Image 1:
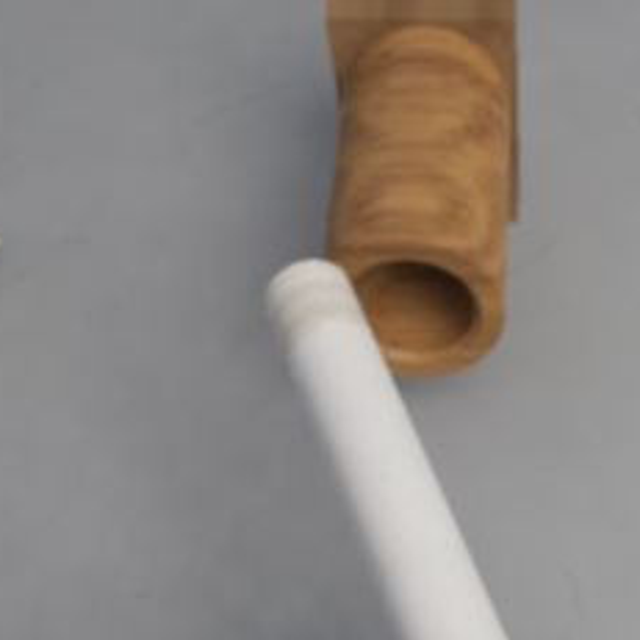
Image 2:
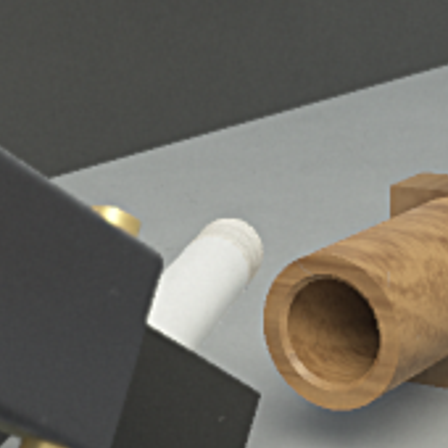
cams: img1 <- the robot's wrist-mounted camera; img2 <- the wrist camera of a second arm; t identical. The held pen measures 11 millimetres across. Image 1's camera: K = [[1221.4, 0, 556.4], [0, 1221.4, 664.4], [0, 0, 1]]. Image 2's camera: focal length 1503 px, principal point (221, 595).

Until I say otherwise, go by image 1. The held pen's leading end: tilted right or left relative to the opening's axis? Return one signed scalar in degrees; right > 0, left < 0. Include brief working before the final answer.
Leading end at (305, 290)
50 mm back along its center line: (436, 604)
If it were straight, that would be at (260, 630)
The difference has a component of 172.3 px right
At about 9.34 px/mm, that's 172.3 / 9.34 = 18.4 mm
Its rear end leans asin(18.4 / 50) = 22° that way, so its leading end points left
Answer: -22
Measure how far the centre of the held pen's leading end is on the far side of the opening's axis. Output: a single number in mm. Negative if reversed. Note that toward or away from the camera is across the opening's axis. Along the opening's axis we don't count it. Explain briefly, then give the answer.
Image 1: leading end at (305, 290), opening at (411, 313)
Image 2: leading end at (231, 250), opening at (329, 333)
Let g be the gap along the axis, d the offset away from image 1's camera, and s the offset to the right in image 1
s ≈ -14.3 mm
In image 1 it looks -1.4 mm out along the axis: 0.72 g + 0.7 d + 0.04 s = -1.4
In image 2 it looks -19.0 mm across the axis (down is positive): 0.74 d + 0.67 s = -19.0
Solving: g = 11.2 mm, d = -12.7 mm
Answer: -12.7
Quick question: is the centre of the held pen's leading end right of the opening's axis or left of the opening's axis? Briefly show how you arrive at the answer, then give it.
Leading end at (305, 290), opening at (411, 313)
Gap along the axis ≈ 11.1 mm
Pushed straight in, it lands at (313, 228)
Its miss has a component of 106.4 px left
Scale that way ≈ 7.44 px/mm
Offset = 106.4 / 7.44 = 14.3 mm
Answer: Left
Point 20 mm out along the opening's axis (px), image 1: (403, 423)
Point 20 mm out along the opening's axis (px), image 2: (263, 367)
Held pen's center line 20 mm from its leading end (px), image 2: (201, 286)
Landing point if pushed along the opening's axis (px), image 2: (269, 235)
